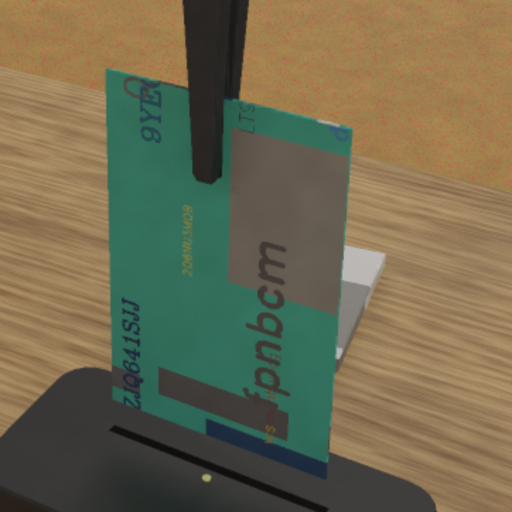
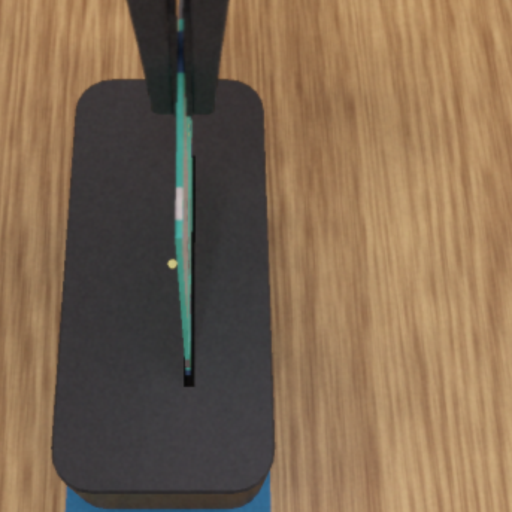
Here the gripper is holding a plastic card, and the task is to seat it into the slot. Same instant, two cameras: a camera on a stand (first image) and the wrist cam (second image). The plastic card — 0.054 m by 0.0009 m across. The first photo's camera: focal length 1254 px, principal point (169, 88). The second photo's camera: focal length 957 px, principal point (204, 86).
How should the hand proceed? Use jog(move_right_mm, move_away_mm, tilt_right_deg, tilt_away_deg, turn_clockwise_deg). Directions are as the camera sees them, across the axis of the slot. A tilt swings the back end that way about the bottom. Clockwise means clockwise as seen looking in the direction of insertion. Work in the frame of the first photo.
jog(0.0, 0.0, 0, 0, 0)
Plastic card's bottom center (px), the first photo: (215, 437)
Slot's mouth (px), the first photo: (214, 468)
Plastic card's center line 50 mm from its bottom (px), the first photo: (219, 251)
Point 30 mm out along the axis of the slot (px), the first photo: (217, 362)
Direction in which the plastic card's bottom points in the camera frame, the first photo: [0.00, 0.90, 0.44]
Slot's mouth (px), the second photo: (189, 264)
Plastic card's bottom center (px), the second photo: (189, 251)
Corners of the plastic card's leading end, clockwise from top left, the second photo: (188, 147), (192, 147), (190, 368), (186, 368)
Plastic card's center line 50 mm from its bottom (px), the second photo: (185, 160)
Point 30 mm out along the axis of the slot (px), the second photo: (187, 218)
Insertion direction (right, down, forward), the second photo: [0.00, 0.48, 0.88]
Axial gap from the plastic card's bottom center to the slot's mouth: 9.0 mm
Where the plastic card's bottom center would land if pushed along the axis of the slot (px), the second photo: (189, 264)
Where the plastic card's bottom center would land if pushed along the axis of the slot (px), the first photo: (214, 468)
